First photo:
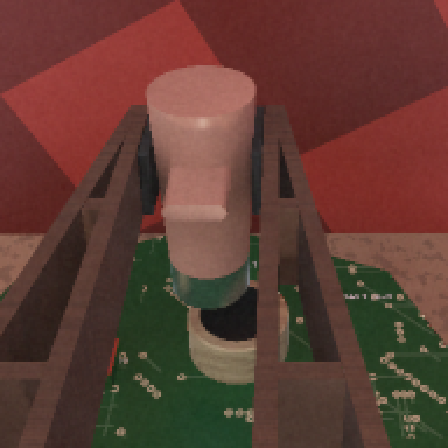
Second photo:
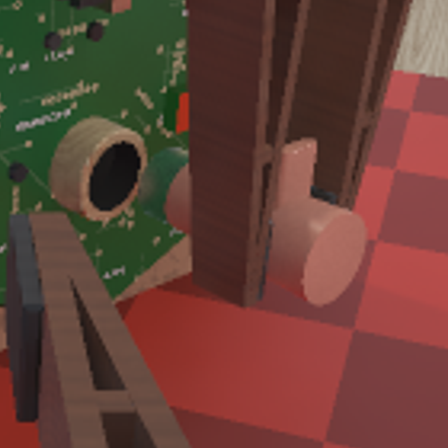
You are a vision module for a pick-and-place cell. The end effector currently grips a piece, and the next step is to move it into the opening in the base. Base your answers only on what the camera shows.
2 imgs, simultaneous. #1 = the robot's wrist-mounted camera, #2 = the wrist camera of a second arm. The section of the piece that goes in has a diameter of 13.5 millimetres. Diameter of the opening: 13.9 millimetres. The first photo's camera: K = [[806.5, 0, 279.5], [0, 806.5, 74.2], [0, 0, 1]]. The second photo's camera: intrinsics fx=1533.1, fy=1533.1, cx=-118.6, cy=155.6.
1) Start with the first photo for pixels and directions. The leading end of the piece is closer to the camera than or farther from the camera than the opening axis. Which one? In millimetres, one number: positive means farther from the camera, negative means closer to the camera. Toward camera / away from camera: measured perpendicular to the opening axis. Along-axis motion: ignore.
-0.3
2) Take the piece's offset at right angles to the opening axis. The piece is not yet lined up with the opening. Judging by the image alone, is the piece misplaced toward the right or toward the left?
Toward the left
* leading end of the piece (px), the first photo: (211, 282)
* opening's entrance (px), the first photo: (238, 312)
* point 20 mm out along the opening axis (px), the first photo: (235, 222)
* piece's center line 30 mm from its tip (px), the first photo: (203, 136)
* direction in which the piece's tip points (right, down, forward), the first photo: [0.00, 0.89, 0.46]
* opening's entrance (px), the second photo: (114, 176)
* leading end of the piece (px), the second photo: (162, 180)
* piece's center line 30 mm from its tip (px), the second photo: (294, 240)
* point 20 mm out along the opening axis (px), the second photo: (197, 214)
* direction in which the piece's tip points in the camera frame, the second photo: [-0.62, -0.33, 0.71]
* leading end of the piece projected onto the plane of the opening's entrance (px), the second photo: (131, 167)
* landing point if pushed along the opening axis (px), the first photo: (212, 315)
